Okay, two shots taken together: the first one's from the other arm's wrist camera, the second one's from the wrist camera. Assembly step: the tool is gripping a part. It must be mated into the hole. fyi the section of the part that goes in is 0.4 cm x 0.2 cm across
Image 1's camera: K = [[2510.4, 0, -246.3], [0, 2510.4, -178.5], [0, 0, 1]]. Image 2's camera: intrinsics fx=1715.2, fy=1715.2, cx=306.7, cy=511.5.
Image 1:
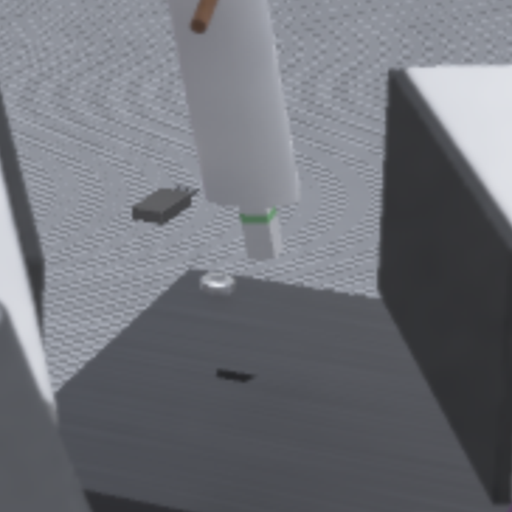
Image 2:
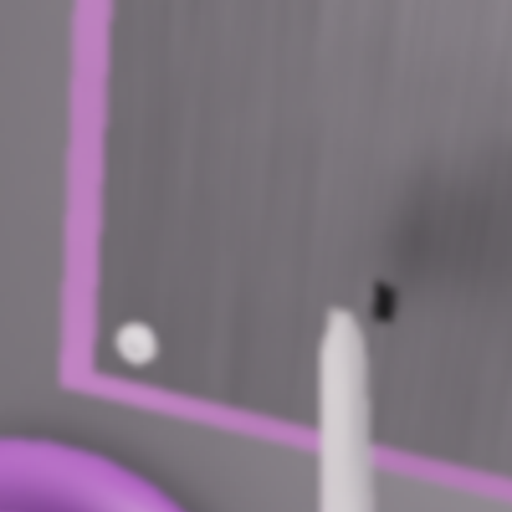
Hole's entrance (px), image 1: (233,376)
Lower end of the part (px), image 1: (263,254)
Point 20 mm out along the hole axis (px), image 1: (236,206)
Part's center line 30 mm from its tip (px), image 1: (221,26)
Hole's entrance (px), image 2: (384,302)
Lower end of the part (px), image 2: (342,328)
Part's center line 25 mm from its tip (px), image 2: (347,478)
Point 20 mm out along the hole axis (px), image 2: (322,381)
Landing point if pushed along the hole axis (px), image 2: (386,274)
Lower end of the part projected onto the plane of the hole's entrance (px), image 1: (261,380)
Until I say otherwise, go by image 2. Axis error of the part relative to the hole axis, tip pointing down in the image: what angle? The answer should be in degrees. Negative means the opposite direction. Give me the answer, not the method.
-6
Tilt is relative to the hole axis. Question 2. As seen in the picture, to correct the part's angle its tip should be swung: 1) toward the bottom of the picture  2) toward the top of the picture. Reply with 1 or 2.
1
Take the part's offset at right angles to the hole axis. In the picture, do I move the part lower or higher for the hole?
Move it lower in the picture.
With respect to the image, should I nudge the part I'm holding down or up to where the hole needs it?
down
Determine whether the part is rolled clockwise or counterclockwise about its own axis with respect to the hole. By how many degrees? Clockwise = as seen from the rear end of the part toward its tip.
Hard to tell from this view: somewhere between 2° clockwise and 29° counterclockwise. A closer look or another angle would help.
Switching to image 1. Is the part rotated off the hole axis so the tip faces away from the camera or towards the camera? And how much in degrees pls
Away, 17°
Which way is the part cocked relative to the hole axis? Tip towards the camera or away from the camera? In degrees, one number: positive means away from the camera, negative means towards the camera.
17
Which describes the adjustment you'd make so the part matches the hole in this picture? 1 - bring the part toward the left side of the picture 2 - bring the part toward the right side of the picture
1
